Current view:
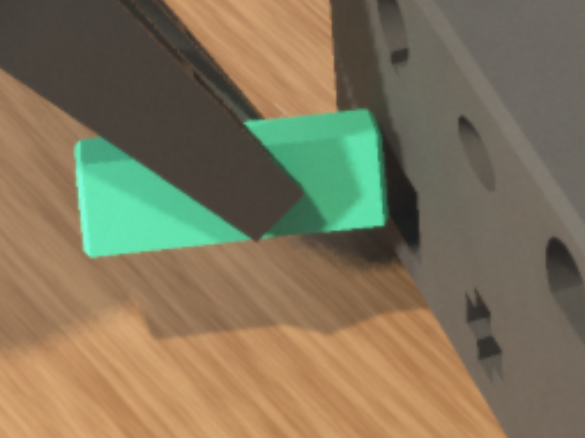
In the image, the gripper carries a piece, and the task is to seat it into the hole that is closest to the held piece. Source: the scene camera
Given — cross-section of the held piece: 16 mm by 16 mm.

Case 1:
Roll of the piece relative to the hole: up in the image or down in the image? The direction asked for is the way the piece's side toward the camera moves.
Up
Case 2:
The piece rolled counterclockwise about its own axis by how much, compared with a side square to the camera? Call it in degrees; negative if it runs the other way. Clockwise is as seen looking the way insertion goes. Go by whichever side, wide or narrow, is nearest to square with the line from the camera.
-16
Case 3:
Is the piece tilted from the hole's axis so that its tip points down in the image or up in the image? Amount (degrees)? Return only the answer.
9 degrees down
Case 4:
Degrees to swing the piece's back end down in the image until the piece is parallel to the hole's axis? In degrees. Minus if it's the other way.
9
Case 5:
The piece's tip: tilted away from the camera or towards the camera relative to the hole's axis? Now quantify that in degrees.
10 degrees towards
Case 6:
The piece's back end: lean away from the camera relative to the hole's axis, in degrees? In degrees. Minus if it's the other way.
10
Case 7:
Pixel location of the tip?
(381, 165)
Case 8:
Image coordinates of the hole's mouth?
(402, 202)
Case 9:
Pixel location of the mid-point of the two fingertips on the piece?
(275, 195)
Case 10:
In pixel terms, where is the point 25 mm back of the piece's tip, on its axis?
(234, 181)
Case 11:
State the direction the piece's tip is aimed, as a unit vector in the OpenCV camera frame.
[0.99, -0.10, 0.09]
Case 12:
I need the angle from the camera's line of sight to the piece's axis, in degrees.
86
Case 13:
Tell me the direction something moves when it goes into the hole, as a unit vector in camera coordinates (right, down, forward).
[0.93, -0.23, 0.28]
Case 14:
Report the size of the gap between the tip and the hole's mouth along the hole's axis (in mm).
2.4
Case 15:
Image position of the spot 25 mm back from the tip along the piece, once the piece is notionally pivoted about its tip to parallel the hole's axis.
(242, 203)
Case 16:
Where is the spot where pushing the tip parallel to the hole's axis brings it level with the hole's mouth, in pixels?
(394, 162)
